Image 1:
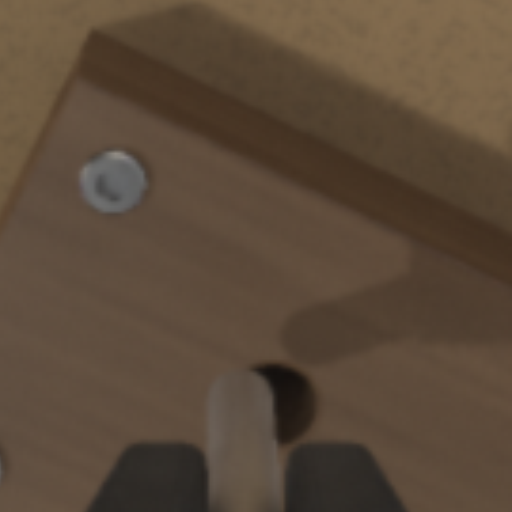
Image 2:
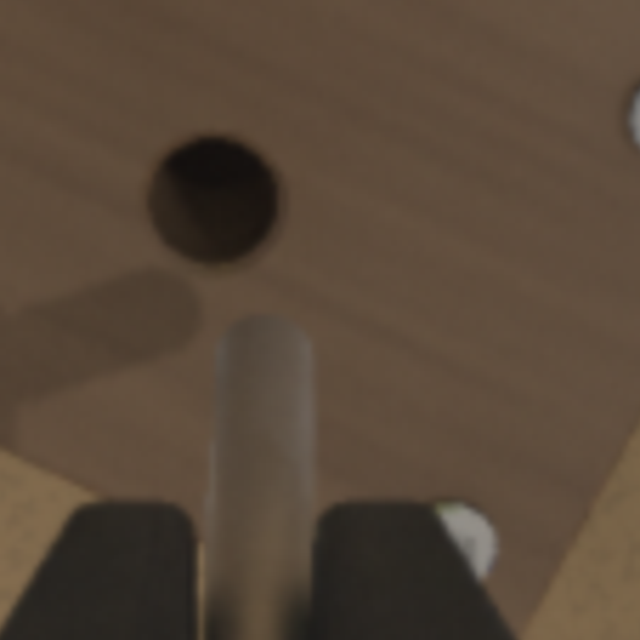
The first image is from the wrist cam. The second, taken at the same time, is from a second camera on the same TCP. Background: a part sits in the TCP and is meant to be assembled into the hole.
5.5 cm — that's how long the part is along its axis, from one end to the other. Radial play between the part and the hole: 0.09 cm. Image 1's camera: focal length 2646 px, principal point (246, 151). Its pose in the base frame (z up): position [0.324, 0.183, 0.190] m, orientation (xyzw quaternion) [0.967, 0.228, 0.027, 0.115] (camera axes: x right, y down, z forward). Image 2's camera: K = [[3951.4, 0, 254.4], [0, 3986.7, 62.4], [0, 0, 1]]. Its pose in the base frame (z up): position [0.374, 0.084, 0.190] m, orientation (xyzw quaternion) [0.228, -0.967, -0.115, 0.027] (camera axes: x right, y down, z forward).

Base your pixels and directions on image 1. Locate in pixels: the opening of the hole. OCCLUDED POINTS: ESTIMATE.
(274, 407)
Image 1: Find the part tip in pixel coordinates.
(240, 400)
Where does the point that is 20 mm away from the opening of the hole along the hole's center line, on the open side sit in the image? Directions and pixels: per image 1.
(277, 510)
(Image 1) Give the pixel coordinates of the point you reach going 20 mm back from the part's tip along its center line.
(242, 489)
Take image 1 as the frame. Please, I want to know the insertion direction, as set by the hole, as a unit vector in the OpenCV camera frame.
[0.00, -0.23, 0.97]
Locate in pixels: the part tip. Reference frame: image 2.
(264, 359)
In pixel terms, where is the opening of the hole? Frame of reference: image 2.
(213, 203)
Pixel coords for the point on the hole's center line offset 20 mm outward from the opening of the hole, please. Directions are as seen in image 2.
(208, 333)
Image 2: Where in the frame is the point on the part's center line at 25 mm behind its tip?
(258, 600)
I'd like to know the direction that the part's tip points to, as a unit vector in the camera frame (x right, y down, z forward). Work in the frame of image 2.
[0.01, -0.30, 0.95]
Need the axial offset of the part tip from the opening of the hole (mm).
10.6 mm
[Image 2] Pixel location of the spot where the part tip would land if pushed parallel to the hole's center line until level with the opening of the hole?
(263, 289)
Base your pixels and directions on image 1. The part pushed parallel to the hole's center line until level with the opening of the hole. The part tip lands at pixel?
(240, 351)
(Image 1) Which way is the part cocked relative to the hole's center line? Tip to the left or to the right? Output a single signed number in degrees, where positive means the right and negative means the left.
-0.7
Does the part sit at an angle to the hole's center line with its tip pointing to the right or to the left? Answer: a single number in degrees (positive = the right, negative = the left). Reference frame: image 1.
-0.7
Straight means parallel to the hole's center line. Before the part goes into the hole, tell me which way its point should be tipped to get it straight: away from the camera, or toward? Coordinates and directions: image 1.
Toward
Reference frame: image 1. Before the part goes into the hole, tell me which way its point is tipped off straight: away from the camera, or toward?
Away
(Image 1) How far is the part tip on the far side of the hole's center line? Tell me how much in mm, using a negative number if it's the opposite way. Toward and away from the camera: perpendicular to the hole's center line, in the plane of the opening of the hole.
-4.2
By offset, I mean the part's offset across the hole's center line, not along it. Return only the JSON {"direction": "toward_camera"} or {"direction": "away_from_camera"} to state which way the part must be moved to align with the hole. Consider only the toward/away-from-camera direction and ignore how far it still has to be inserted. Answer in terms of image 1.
{"direction": "away_from_camera"}
